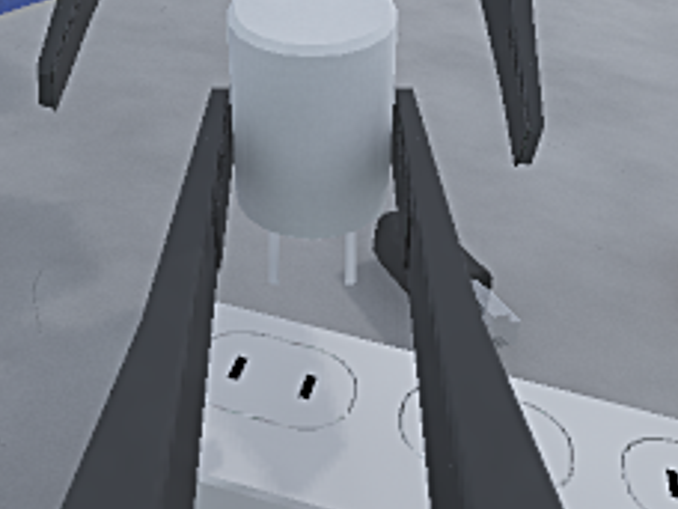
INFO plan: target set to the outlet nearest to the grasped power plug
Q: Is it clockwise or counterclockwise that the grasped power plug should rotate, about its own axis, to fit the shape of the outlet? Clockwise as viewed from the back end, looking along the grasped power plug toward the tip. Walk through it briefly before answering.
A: Across its tip, its midline runs from (270, 272) to (353, 272)
Matched to the outlet, that would run from (272, 266) to (353, 279)
So it's rolled about 13° counterclockwise
Answer: Clockwise
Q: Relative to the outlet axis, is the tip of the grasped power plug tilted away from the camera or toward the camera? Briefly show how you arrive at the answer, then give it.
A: If it were straight, the grasped power plug would be seen about 60° from end-on
It's seen about 47° from end-on
Its back end leans 60 - 47 = 13° toward the camera, so its tip points away from the camera
Answer: Away
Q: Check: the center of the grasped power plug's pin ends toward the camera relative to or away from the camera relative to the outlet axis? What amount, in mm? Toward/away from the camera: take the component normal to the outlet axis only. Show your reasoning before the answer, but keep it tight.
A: Tip at (312, 272), outlet at (272, 377)
Gap along the axis ≈ 20.1 mm
Pushed straight in, it lands at (295, 371)
Its miss has a component of 9.3 px away from the camera
Scale that way ≈ 3.5 px/mm
Offset = 9.3 / 3.5 = 2.7 mm
Answer: 2.7 mm away
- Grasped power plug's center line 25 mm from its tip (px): (312, 154)
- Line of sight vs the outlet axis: 54°
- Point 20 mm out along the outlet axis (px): (288, 277)
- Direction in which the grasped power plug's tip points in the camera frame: [0.00, 0.86, 0.52]
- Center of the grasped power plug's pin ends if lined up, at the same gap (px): (288, 276)
